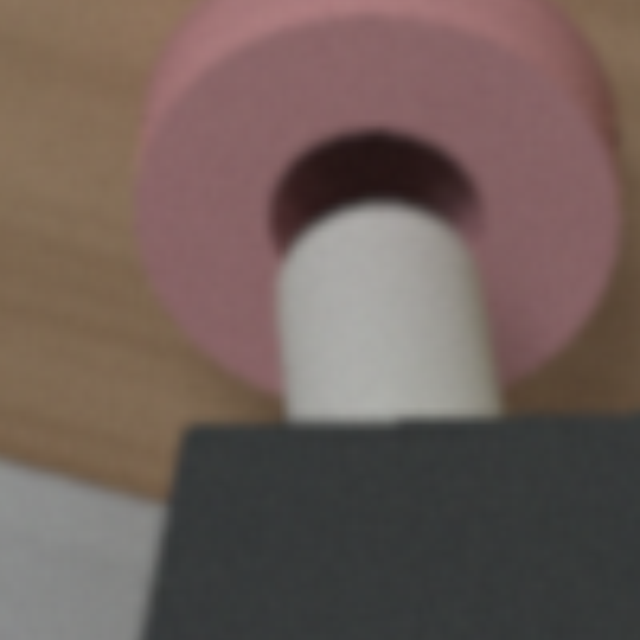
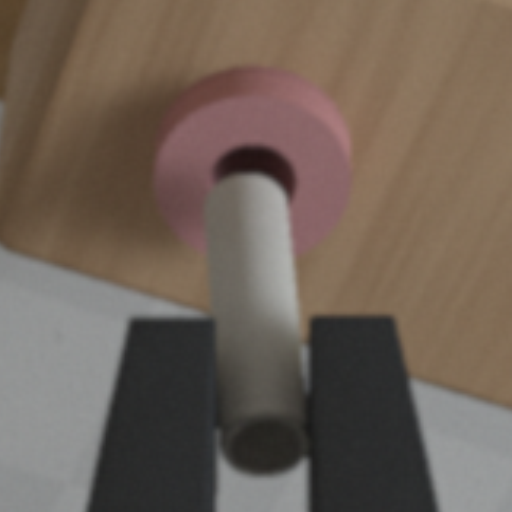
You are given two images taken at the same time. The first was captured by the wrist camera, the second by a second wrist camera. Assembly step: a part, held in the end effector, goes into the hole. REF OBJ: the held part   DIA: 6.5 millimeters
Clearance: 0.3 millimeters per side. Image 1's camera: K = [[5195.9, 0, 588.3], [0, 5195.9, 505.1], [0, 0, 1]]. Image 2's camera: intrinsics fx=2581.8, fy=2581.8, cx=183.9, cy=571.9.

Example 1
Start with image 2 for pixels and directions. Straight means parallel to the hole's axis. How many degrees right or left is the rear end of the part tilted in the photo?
3° right.
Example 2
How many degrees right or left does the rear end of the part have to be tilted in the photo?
3° left.
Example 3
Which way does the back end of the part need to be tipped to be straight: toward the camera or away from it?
The back end needs to be tipped toward the camera.
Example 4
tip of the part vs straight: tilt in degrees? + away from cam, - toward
-6°
